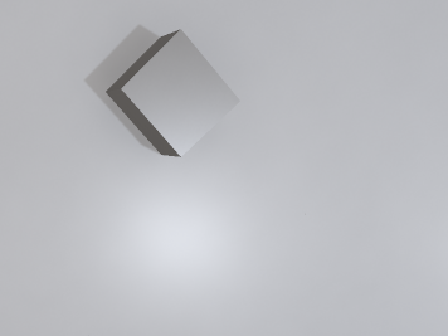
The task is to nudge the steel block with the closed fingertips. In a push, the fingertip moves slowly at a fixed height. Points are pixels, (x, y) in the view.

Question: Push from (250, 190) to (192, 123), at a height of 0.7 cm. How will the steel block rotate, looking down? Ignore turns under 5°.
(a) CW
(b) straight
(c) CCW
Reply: b
